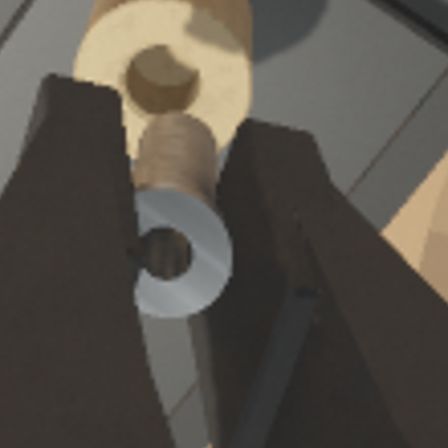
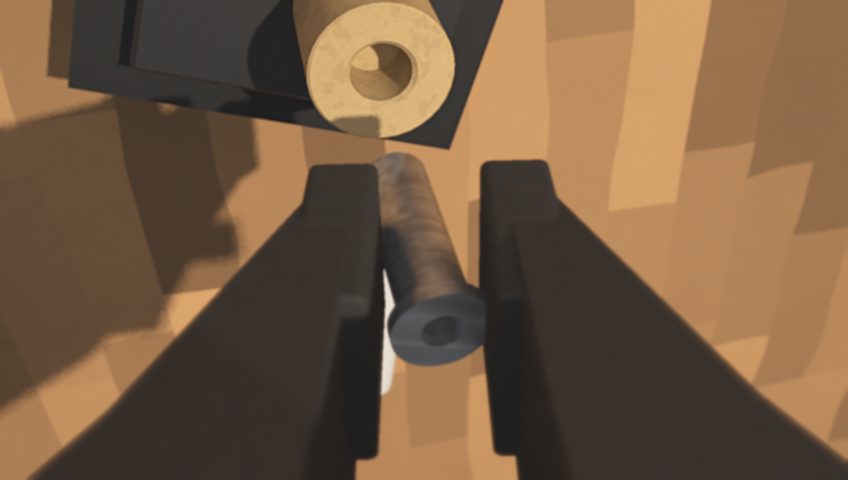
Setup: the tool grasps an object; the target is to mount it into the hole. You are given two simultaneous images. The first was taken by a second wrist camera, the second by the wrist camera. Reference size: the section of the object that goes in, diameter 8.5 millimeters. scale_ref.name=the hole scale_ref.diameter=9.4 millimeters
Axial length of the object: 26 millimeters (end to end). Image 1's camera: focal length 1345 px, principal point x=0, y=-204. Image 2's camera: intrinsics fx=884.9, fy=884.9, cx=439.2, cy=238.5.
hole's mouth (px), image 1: x=162, y=83
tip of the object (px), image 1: x=178, y=151
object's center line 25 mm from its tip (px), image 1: x=165, y=246
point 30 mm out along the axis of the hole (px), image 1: x=145, y=194
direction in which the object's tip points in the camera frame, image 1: [0.17, -0.08, 0.98]
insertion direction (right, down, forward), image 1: [0.18, -0.17, 0.97]
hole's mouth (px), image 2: x=382, y=74
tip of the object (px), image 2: x=393, y=178
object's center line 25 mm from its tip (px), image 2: x=439, y=321
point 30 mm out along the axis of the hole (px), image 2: x=422, y=188
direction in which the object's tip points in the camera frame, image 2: [-0.23, -0.67, 0.71]
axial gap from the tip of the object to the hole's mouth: 23.3 mm
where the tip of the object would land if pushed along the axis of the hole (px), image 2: x=366, y=92
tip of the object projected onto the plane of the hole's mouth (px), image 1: x=187, y=70

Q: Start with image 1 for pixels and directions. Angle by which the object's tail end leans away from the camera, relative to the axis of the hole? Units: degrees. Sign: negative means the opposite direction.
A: -5

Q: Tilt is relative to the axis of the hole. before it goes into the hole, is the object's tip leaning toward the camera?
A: no

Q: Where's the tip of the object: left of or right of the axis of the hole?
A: right

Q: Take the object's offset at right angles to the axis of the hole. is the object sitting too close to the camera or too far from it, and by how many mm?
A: too close to the camera, 2.2 mm

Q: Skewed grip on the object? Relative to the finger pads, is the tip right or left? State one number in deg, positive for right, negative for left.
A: 12

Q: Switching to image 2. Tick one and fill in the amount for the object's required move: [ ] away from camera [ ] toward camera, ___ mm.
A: Toward camera, 1.9 mm
